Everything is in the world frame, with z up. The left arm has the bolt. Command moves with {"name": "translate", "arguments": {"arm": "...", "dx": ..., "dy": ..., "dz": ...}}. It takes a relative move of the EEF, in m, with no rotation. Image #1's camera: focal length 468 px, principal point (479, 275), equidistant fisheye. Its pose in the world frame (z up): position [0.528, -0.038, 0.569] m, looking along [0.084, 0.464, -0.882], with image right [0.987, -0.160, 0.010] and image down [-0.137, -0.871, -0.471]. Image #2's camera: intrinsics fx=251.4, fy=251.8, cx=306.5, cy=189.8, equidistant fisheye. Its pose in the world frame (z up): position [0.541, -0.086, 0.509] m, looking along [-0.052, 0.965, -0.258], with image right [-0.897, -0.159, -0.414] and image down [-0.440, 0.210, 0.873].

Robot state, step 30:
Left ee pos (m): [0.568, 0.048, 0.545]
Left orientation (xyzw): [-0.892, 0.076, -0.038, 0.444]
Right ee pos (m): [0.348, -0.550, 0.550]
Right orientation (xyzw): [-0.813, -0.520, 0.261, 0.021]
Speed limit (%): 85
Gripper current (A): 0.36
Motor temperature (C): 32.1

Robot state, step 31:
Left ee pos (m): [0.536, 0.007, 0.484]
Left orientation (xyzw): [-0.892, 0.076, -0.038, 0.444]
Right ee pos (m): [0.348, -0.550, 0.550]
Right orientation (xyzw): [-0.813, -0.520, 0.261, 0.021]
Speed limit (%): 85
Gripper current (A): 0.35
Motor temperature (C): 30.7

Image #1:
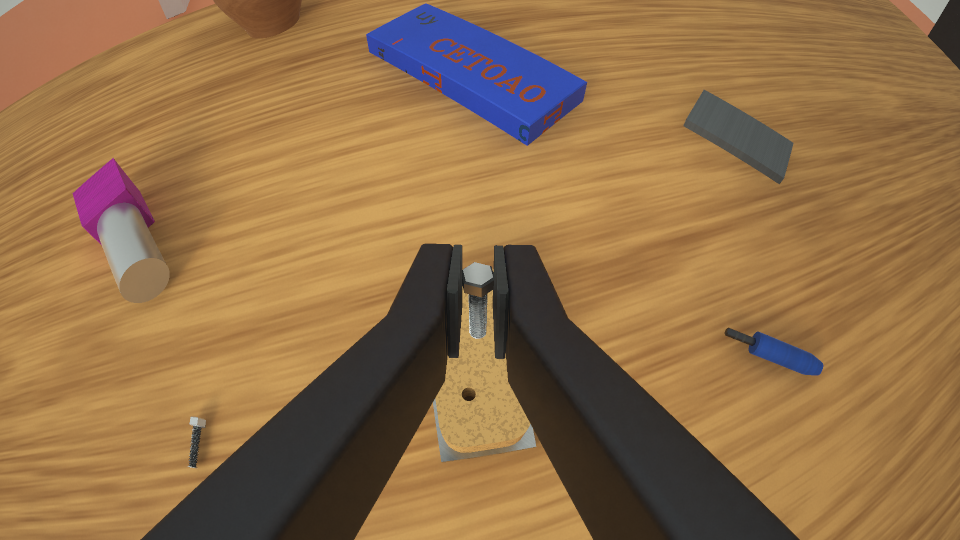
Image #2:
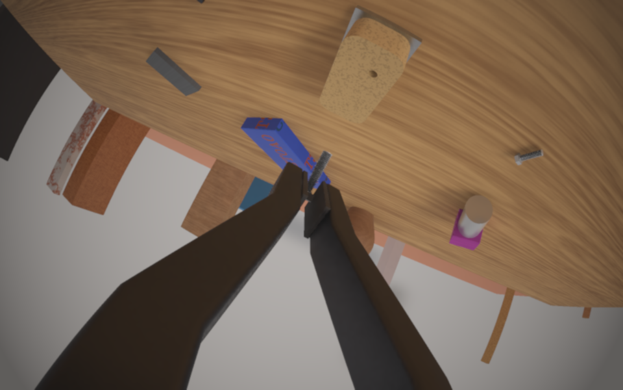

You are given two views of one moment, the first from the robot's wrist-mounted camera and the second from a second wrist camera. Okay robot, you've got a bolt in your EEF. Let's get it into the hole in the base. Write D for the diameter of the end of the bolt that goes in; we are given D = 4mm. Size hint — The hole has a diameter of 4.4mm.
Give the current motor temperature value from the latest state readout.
30.7 C

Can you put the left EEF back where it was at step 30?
{"name": "translate", "arguments": {"arm": "left", "dx": 0.032, "dy": 0.041, "dz": 0.061}}

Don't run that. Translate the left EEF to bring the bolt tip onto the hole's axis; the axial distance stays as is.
{"name": "translate", "arguments": {"arm": "left", "dx": -0.003, "dy": -0.003, "dz": 0.000}}
